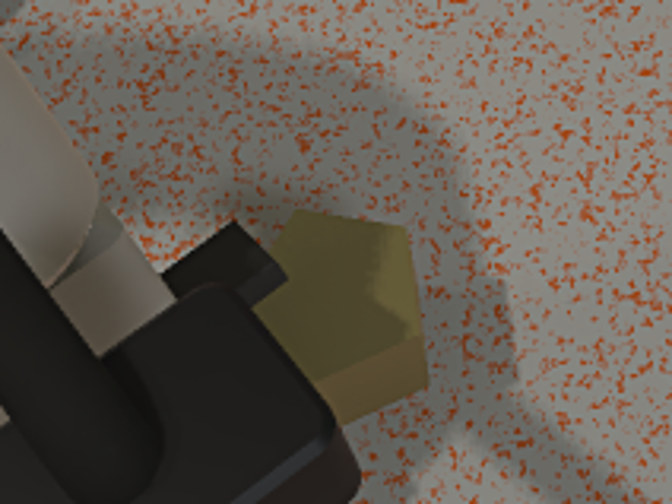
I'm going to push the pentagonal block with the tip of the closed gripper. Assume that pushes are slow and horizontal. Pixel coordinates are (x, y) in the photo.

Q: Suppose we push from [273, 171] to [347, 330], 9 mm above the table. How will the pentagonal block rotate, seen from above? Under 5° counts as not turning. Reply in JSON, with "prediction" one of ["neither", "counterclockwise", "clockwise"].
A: {"prediction": "neither"}
